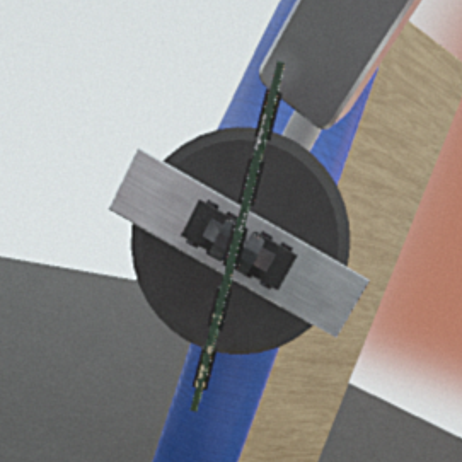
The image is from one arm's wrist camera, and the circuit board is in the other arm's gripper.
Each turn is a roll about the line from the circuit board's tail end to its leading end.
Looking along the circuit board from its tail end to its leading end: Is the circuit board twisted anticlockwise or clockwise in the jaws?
Clockwise

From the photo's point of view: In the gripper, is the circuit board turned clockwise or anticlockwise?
Anticlockwise
